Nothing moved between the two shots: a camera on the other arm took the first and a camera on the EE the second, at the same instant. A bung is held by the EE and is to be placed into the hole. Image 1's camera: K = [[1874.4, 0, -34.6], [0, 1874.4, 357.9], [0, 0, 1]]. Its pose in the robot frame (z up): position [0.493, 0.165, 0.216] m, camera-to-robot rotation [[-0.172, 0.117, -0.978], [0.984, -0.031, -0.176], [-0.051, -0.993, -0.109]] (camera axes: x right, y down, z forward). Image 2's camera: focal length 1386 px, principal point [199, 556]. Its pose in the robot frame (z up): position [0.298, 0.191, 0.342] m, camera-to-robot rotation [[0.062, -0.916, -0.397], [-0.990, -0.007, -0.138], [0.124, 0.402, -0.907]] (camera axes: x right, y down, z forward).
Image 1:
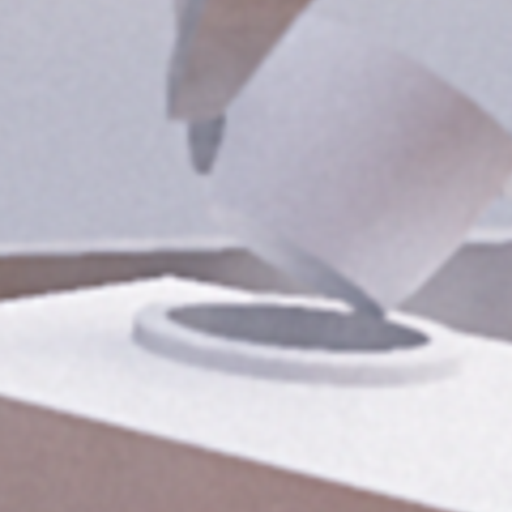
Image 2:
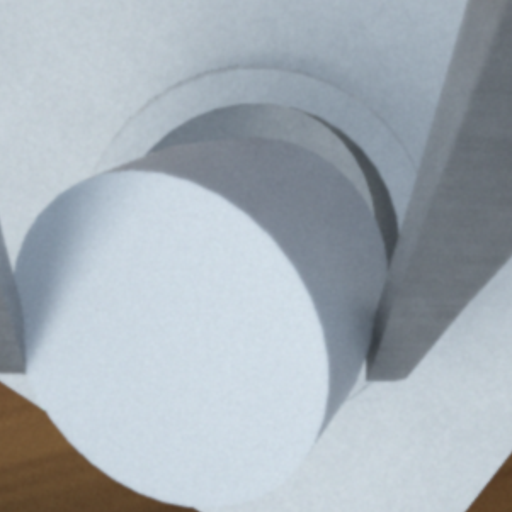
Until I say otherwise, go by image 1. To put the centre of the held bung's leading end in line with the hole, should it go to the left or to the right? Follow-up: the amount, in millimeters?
1.4 mm right

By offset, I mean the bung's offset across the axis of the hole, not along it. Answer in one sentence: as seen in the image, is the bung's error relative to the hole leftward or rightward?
Its error is leftward.

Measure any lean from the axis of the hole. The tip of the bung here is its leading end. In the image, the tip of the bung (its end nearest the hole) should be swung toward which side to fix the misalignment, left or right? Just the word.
right

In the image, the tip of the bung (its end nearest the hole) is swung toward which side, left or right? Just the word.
left

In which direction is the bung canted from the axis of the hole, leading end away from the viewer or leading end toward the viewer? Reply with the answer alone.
toward

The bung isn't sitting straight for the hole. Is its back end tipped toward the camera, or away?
Away
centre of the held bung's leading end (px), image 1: [292, 260]
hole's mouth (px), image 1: [297, 325]
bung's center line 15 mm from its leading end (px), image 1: [360, 152]
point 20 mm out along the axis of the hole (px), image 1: [314, 156]
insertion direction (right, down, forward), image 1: [-0.07, 0.98, 0.21]
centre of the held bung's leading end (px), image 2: [271, 261]
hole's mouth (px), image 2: [254, 255]
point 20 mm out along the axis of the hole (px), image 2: [262, 280]
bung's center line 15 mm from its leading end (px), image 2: [204, 315]
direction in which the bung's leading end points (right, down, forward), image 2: [0.46, -0.50, 0.73]
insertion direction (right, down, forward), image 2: [0.00, -0.32, 0.95]
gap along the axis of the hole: 7.8 mm
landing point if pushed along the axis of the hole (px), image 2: [267, 252]
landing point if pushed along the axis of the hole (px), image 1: [285, 324]

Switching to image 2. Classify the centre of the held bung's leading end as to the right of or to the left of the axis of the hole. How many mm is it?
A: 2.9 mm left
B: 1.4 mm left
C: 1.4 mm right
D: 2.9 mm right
C
